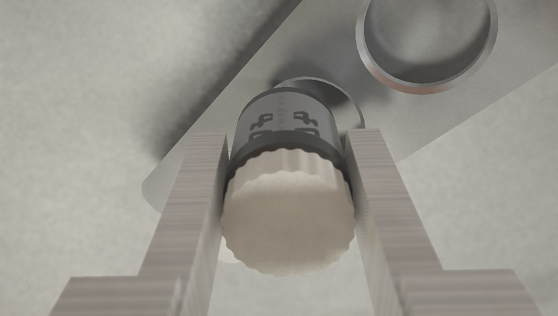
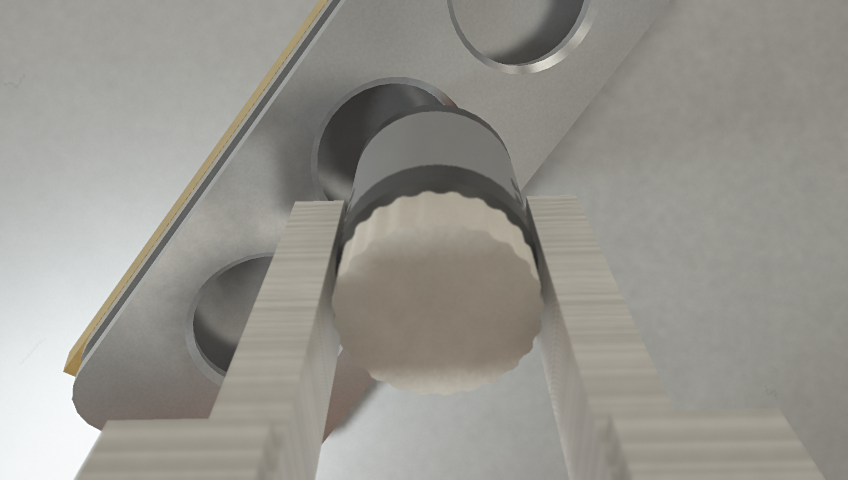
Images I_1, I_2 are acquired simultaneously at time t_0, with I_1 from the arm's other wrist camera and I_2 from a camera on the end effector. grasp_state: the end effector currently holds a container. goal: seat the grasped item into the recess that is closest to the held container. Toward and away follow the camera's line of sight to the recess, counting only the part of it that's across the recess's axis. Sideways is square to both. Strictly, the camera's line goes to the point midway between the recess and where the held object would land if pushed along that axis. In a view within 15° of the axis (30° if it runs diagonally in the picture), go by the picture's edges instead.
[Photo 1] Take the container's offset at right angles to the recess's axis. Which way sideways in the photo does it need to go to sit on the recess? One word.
right

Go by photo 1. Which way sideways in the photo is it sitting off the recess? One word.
left

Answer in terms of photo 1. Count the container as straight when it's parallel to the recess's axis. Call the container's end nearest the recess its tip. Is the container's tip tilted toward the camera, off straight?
No.

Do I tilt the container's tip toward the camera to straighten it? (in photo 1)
Yes.

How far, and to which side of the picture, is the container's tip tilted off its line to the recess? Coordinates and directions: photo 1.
14.1° to the left

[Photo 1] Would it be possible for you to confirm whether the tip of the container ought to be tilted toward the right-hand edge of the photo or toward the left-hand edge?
It ought to be tilted toward the right-hand edge.

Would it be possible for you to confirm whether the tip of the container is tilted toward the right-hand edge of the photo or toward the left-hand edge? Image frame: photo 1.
It is tilted toward the left-hand edge.
